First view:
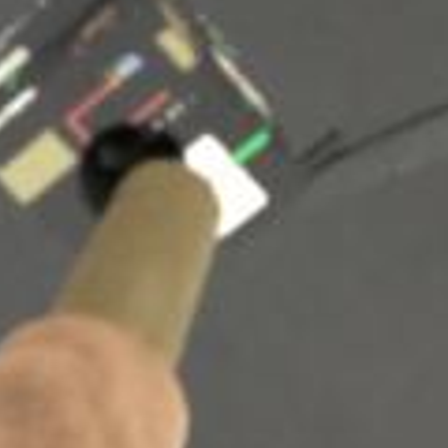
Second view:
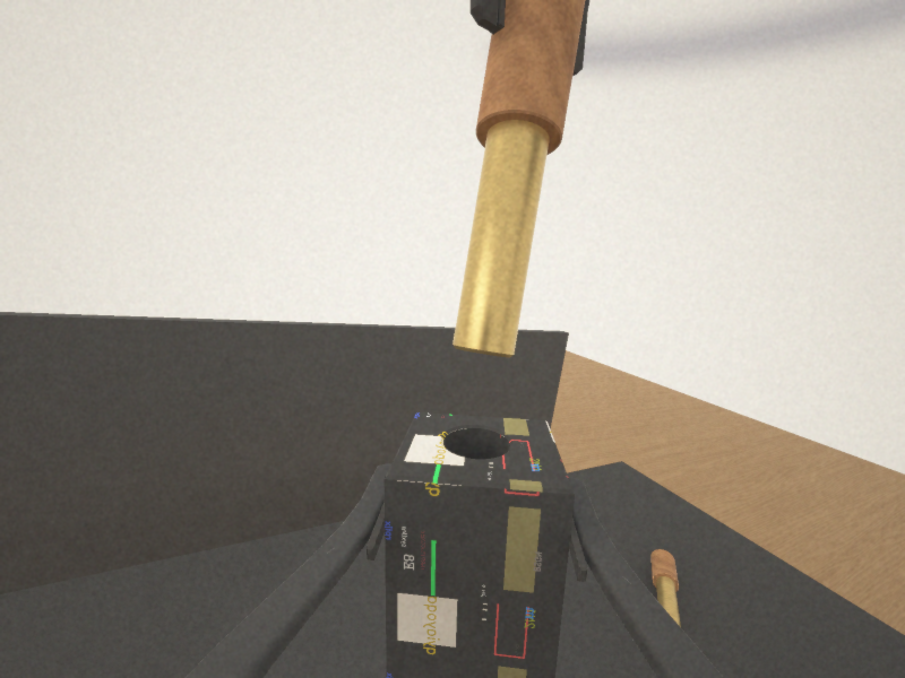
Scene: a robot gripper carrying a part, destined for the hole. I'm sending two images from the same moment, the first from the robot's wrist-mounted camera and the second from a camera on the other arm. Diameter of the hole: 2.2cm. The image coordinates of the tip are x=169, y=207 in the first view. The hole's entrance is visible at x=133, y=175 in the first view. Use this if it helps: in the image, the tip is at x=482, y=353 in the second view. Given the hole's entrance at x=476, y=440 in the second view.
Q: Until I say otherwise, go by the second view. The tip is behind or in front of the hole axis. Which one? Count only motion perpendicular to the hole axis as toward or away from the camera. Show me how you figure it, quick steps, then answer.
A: The second view: tip at x=482, y=353, hole at x=476, y=440
The first view: tip at x=169, y=207, hole at x=133, y=175
Let g be the gap along the axis, d the offset away from the second view's camera, and s the offset to the right in the second view
s ≈ 0.6 mm
In the second view it looks 24.9 mm out along the axis: 0.89 g + 0.46 d = 24.9
In the first view it looks 5.3 mm across the axis (right is positive): -0.83 d - 0.56 s = 5.3
Solving: g = 31.5 mm, d = -6.8 mm
=> in front
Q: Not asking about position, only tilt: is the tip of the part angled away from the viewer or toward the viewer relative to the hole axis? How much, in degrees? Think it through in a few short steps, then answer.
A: If it were straight, the part would be seen about 76° from end-on
It's seen about 88° from end-on
Its tail end leans 88 - 76 = 12° away from the viewer, so its tip points toward the viewer
=> toward, 12°
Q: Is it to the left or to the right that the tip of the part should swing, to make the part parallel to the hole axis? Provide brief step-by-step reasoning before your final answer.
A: Tip at x=482, y=353
50 mm back along its center line: x=510, y=185
If it were straight, that would be at x=490, y=170
The difference has a component of 21.1 px to the right
At about 3.6 px/mm, that's 21.1 / 3.6 = 5.9 mm
Its tail end leans asin(5.9 / 50) = 7° that way, so its tip points to the left
=> right
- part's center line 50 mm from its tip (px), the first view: x=107, y=351
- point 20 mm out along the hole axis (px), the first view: x=138, y=211
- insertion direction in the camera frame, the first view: [0.12, -0.30, 0.95]
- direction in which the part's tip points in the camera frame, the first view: [0.34, -0.34, 0.87]
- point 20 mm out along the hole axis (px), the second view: x=479, y=382
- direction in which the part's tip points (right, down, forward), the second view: [-0.16, 0.99, 0.01]
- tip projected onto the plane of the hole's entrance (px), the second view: x=477, y=450
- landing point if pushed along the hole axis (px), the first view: x=158, y=151
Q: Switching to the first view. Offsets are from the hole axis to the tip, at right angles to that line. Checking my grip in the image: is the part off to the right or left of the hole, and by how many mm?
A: Right, 5.5 mm
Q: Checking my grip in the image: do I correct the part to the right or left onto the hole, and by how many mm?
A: Left, 5.5 mm
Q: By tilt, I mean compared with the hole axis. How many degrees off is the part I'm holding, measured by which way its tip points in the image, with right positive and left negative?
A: 14°
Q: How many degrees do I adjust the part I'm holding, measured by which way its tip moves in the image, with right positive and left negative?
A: -14°
